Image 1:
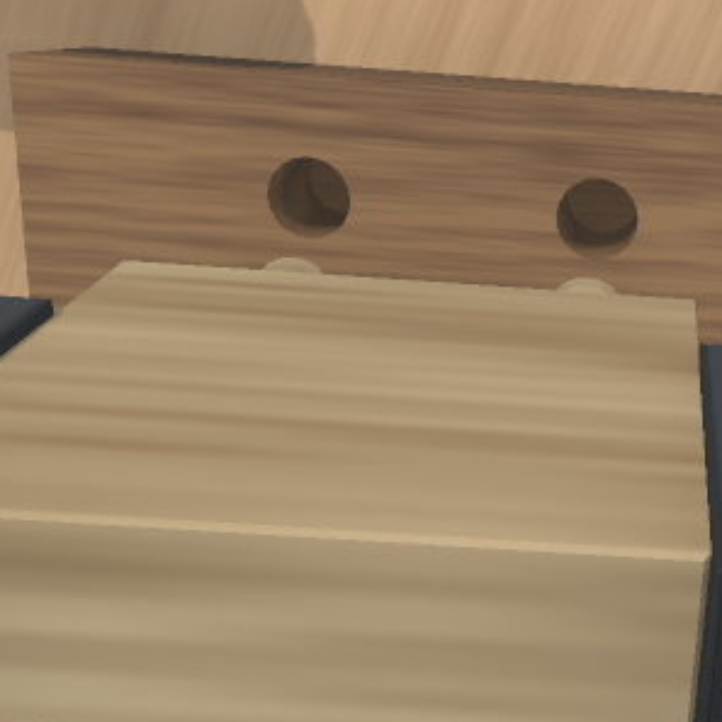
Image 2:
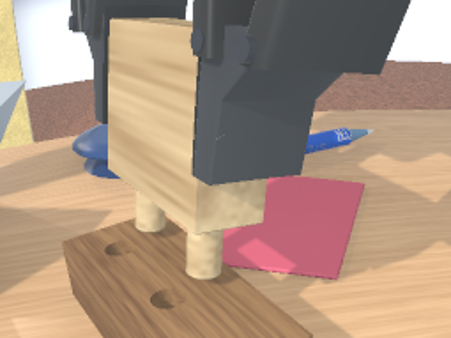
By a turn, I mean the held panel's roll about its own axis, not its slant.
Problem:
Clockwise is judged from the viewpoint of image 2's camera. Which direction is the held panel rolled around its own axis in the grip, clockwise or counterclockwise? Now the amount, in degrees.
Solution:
0°
